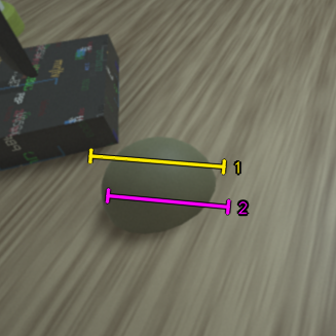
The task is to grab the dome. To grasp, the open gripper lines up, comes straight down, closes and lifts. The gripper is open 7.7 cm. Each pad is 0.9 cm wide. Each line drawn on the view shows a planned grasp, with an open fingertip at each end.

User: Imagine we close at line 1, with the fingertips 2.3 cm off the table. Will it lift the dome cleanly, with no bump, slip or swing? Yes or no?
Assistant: No
